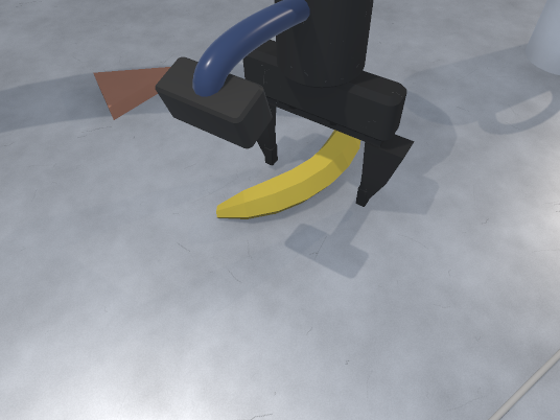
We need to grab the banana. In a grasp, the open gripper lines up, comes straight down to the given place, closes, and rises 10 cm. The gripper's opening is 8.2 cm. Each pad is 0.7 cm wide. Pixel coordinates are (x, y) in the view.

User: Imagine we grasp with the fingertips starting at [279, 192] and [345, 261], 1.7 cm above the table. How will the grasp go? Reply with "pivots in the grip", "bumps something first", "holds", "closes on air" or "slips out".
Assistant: bumps something first
